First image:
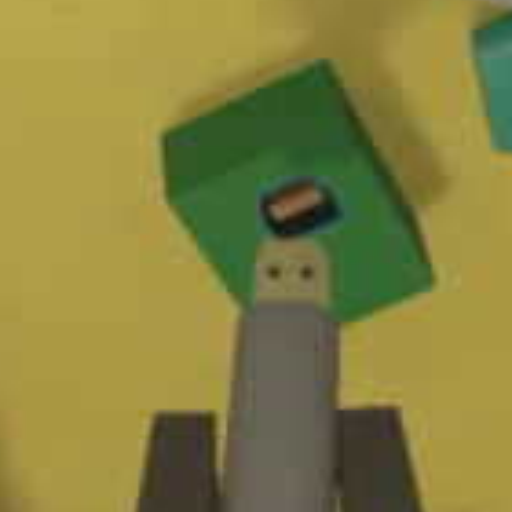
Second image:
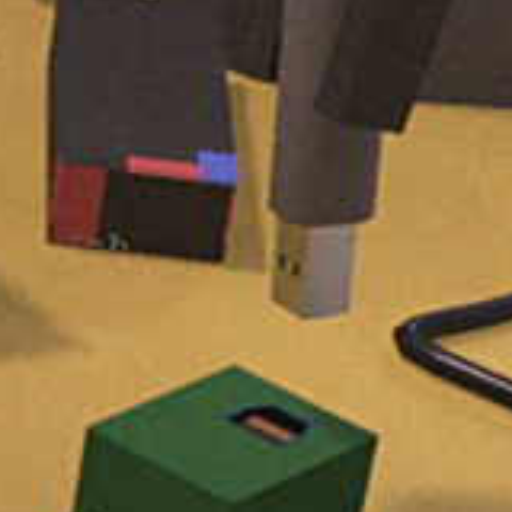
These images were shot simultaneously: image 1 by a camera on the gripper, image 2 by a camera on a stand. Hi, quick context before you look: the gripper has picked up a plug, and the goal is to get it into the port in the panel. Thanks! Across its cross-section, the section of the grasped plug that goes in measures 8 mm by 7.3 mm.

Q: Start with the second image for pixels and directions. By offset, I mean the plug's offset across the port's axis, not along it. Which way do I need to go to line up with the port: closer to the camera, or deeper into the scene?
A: Closer to the camera.
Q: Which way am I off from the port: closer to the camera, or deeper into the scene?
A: Deeper into the scene.
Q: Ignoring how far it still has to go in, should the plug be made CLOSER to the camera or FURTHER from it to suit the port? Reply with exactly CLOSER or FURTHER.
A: CLOSER
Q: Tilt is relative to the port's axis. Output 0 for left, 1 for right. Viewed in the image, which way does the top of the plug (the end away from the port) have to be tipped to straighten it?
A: 1
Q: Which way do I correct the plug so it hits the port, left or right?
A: left
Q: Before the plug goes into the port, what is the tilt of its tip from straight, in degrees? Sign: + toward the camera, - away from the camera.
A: +7°
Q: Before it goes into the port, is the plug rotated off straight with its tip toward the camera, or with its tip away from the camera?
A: It's rotated with its tip toward the camera.
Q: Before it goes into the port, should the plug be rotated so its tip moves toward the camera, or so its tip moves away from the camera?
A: It should be rotated so its tip moves away from the camera.
